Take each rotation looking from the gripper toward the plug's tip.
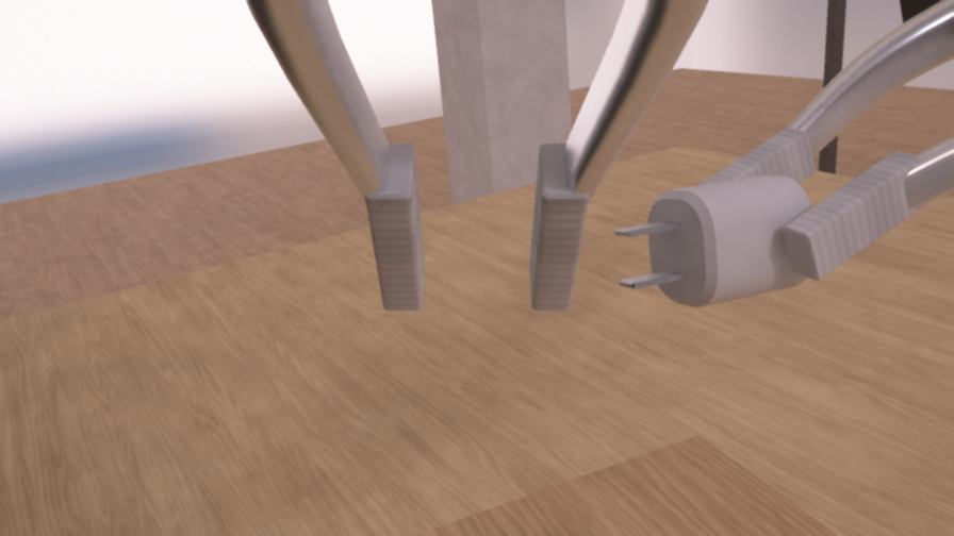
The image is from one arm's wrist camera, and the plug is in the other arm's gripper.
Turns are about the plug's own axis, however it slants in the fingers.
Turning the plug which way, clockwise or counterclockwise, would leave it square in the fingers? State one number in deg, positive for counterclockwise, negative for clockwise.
13

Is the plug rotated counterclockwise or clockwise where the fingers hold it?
clockwise

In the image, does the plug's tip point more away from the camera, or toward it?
toward
